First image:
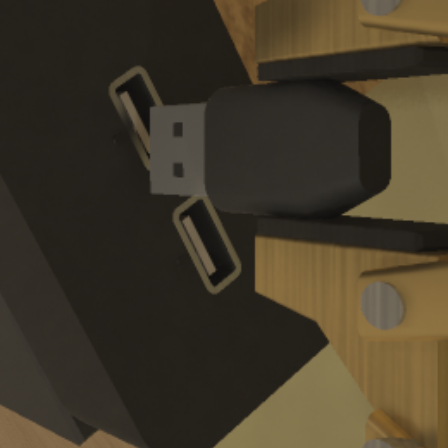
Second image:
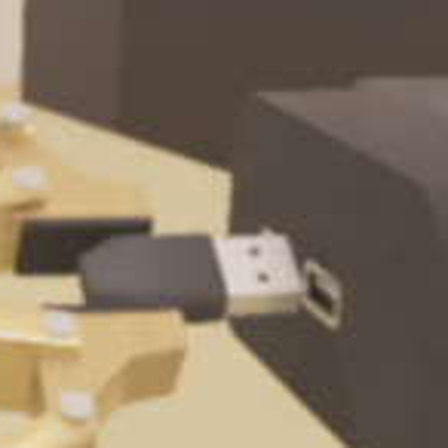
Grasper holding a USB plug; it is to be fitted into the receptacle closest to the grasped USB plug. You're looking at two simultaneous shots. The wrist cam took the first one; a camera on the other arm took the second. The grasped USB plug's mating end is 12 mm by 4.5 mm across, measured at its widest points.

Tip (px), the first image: (161, 150)
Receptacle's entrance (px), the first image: (145, 119)
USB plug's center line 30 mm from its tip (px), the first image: (352, 148)
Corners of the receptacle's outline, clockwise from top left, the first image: (113, 89), (139, 71), (176, 147), (152, 166)
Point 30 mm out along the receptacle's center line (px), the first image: (318, 109)
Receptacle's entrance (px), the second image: (321, 293)
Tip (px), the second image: (291, 272)
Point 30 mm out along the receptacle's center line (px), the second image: (130, 299)
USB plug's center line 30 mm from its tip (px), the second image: (100, 283)
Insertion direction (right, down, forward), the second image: [0.99, -0.04, 0.13]
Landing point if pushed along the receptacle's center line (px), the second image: (314, 272)
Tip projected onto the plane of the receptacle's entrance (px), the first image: (145, 150)

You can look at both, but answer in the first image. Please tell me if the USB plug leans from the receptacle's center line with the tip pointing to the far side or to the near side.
Near side

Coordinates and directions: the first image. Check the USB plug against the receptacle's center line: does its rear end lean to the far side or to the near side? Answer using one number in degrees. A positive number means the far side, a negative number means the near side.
2

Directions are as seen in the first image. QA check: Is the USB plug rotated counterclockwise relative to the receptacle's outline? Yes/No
No

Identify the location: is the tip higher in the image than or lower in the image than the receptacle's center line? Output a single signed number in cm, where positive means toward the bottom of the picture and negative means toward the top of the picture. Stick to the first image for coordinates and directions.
0.44

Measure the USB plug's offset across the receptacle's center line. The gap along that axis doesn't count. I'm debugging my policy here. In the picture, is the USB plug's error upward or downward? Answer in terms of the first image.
Downward

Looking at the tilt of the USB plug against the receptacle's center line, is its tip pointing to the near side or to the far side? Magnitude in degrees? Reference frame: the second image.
Near side, 1°
